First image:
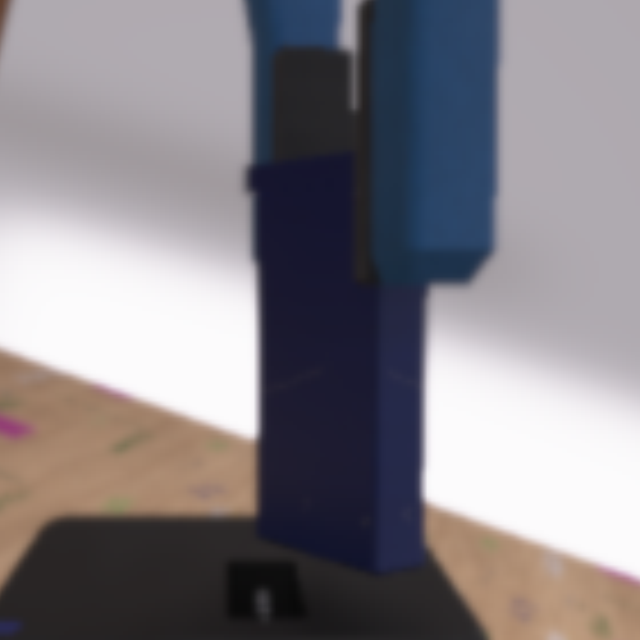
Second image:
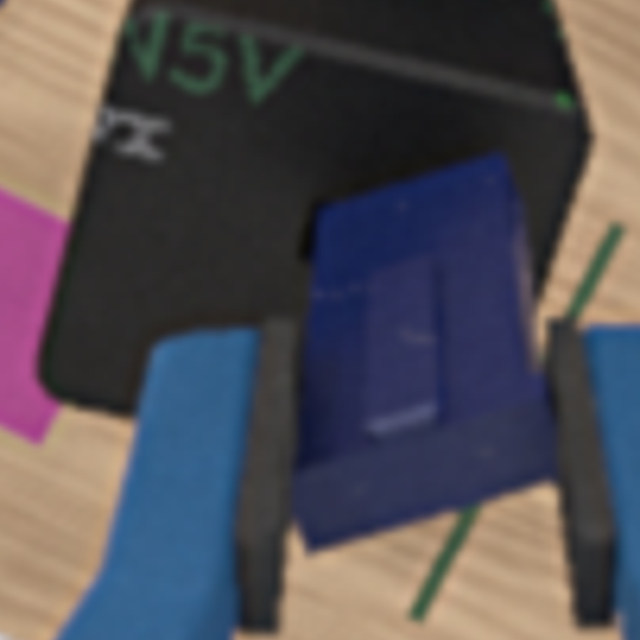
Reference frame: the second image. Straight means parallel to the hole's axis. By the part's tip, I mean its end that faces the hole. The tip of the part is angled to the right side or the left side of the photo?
It is angled to the right side.

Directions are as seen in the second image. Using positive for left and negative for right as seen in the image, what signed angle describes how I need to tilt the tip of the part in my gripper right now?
1.5°

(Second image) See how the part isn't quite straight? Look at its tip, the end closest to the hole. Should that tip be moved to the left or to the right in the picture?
Left

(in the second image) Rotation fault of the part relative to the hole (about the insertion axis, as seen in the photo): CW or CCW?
CCW

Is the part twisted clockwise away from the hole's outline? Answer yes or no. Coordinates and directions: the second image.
No

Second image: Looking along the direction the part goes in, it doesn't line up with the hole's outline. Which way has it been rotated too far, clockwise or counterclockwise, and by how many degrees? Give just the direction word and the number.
counterclockwise 34.6

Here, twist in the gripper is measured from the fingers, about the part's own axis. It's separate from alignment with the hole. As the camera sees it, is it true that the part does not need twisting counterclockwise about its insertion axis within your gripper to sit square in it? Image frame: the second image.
Yes

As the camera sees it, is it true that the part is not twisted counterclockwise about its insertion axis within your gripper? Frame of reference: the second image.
No

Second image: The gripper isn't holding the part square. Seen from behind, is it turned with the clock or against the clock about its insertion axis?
It's turned against the clock.

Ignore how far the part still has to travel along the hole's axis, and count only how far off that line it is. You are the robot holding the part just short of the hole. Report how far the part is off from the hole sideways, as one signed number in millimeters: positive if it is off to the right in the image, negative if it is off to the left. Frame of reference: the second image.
+2 mm

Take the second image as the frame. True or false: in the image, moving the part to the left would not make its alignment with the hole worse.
True

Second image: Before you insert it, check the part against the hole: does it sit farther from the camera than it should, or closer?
Closer

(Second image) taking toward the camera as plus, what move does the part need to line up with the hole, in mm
-5 mm

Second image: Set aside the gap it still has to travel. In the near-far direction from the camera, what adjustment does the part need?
Move it farther from the camera.
